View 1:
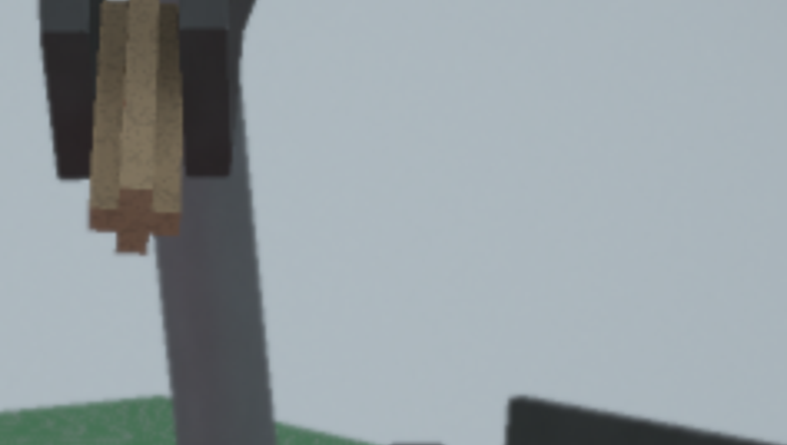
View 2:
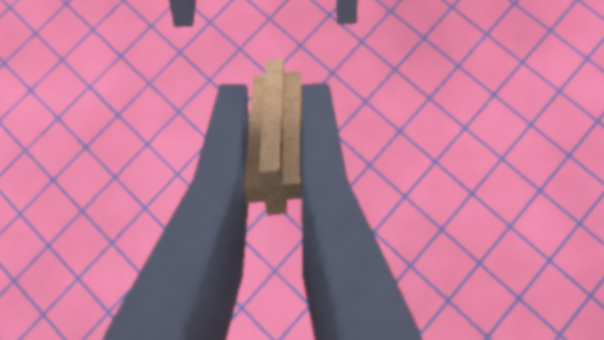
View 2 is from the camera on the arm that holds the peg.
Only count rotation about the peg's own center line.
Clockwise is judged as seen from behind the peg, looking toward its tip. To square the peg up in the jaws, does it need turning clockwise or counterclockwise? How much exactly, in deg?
6.6 degrees clockwise

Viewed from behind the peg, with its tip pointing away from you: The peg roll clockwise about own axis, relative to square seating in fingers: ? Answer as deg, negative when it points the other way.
-6.6

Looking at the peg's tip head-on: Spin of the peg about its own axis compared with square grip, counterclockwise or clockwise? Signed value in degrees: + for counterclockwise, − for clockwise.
-6.6

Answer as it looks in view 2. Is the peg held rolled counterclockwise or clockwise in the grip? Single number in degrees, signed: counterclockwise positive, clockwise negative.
6.6
